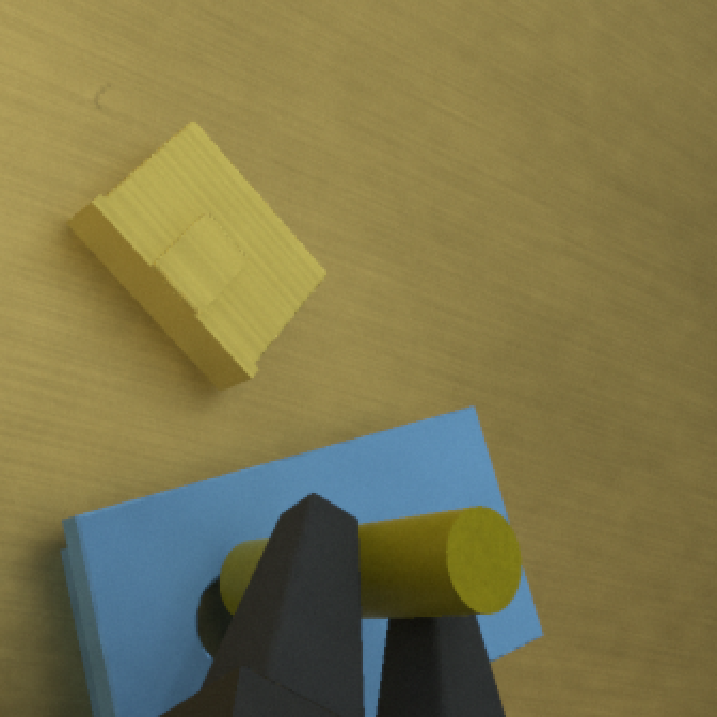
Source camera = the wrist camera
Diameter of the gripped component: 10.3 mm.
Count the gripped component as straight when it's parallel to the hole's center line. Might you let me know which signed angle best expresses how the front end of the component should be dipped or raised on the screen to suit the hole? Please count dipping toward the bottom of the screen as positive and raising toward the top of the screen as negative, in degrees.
+2°

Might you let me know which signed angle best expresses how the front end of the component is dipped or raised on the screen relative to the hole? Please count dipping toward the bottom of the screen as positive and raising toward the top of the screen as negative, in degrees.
-2°

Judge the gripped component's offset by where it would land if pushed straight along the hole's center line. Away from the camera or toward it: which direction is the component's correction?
Toward the camera.

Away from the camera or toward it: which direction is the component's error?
Away from the camera.

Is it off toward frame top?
Yes

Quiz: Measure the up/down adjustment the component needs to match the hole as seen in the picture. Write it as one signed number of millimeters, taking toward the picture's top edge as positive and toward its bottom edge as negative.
-4 mm
